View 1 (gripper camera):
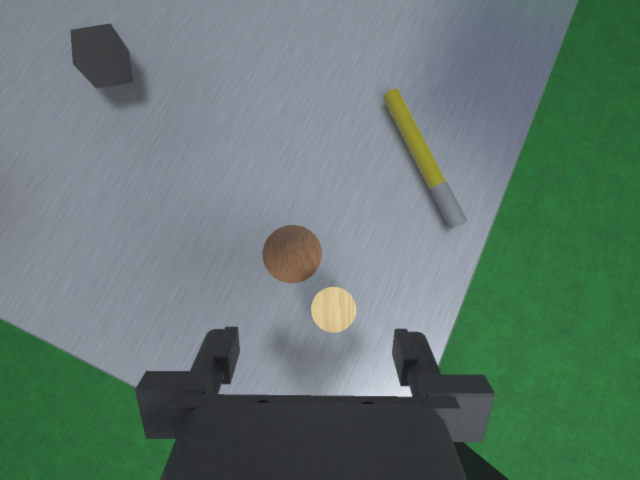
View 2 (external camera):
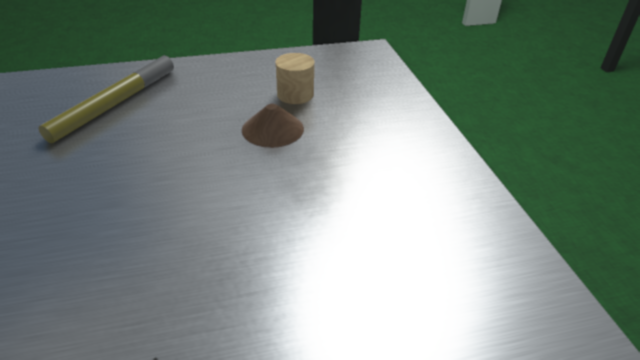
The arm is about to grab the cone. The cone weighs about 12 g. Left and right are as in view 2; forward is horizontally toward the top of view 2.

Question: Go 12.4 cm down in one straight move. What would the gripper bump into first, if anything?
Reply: Nothing
